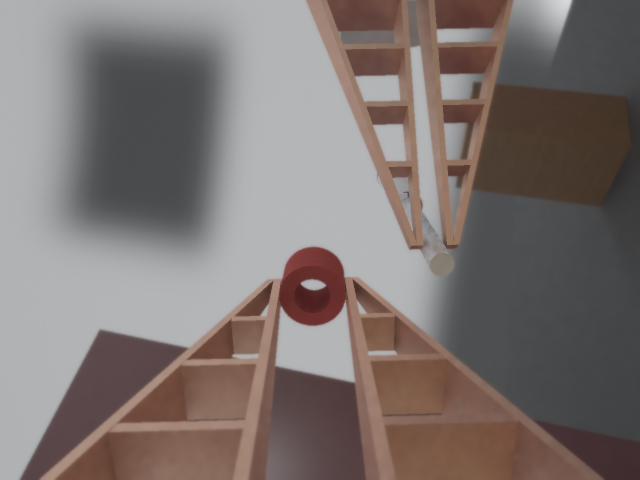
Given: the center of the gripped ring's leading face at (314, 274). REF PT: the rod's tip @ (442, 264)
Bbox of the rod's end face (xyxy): [429, 253, 454, 276]
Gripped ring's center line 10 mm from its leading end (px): (312, 292)
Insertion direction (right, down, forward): [-0.02, -0.34, 0.94]
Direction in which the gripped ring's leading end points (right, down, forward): [0.02, -0.34, 0.94]
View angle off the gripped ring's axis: 24°
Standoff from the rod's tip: 5.7 mm
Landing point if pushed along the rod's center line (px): (313, 265)

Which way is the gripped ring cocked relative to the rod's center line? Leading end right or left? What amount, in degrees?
2° right

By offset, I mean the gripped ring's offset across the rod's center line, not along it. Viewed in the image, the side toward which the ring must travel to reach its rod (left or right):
Right
